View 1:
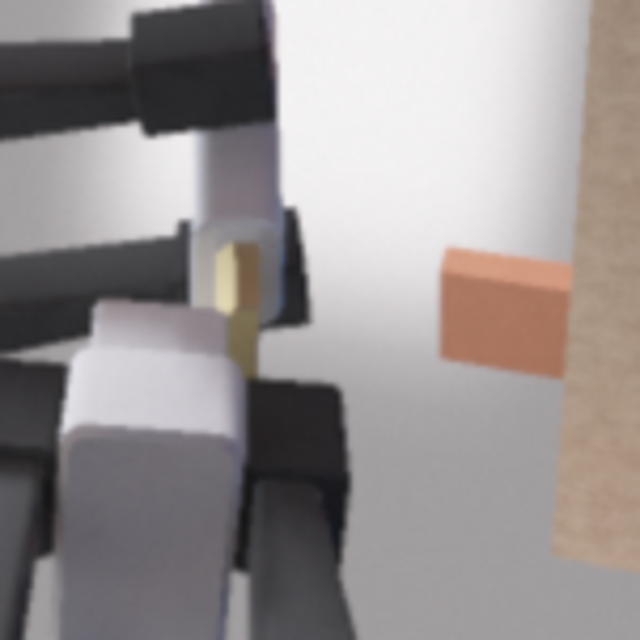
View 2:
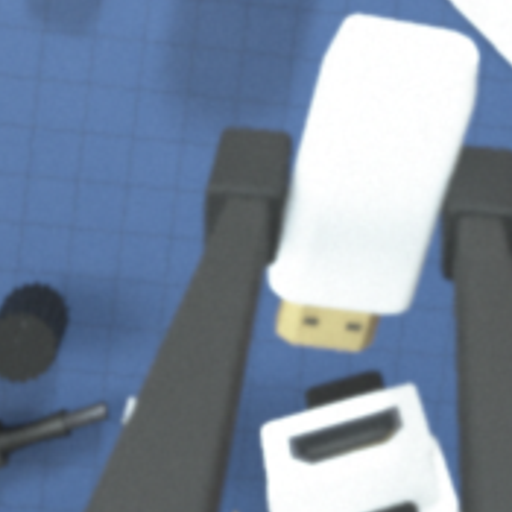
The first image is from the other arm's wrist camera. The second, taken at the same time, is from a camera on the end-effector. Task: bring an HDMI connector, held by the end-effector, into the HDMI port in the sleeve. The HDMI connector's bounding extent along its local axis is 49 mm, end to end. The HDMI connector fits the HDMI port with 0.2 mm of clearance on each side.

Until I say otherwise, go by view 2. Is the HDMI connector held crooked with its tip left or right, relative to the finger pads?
left
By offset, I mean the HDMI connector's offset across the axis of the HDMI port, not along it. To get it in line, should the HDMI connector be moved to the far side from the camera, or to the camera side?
To the camera side, 8.3 mm.
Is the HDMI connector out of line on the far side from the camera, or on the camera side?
On the far side from the camera, 8.3 mm.
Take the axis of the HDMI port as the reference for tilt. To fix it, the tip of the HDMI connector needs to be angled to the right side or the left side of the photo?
It needs to be angled to the right side.
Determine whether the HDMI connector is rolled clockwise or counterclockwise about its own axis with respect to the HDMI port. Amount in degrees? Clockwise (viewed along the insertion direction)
clockwise, 4°
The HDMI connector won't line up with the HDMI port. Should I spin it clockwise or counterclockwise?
Spin it 4° counterclockwise.
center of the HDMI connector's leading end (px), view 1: (238,347)
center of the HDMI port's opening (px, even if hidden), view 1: (155,400)
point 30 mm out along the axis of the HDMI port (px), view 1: (166,253)
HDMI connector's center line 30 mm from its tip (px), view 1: (236,130)
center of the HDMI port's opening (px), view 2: (345,437)
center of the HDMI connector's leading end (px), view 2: (324,337)
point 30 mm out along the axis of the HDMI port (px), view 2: (303,263)
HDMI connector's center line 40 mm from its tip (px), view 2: (395,95)
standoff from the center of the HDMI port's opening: 10.7 mm
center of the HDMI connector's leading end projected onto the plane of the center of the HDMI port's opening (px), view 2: (338,395)
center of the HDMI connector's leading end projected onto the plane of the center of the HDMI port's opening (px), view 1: (238,405)
